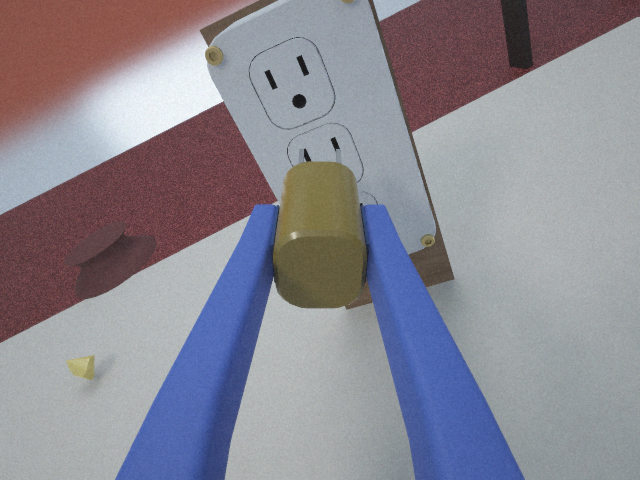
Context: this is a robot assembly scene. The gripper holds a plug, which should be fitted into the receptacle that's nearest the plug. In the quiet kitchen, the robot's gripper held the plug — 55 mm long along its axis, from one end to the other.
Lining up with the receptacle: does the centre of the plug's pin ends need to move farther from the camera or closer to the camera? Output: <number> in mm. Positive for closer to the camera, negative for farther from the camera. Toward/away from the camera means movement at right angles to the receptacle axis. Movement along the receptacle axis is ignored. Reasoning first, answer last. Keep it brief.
Leading end at (320, 169), receptacle at (325, 162)
Gap along the axis ≈ 20.9 mm
Pushed straight in, it lands at (320, 146)
Its miss has a component of 15.3 px closer to the camera
Scale that way ≈ 2.3 px/mm
Offset = 15.3 / 2.3 = 6.7 mm
So: -6.7
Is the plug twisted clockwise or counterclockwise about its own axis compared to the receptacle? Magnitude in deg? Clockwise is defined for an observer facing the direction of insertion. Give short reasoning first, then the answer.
Across its leading end, its midline runs from (300, 169) to (339, 169)
Matched to the receptacle, that would run from (301, 176) to (338, 162)
So it's rolled about 23° clockwise
So: clockwise, 23°
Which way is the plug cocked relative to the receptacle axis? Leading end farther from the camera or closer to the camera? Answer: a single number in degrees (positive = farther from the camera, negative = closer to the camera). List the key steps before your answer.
Leading end at (320, 169)
50 mm back along its center line: (320, 262)
If it were straight, that would be at (317, 254)
The difference has a component of 7.5 px farther from the camera
At about 3.01 px/mm, that's 7.5 / 3.01 = 2.5 mm
Its back end leans asin(2.5 / 50) = 3° that way, so its leading end points closer to the camera
So: -3
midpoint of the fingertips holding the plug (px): (320, 223)
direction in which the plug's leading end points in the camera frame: [0.00, -0.62, 0.78]
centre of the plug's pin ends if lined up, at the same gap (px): (325, 186)
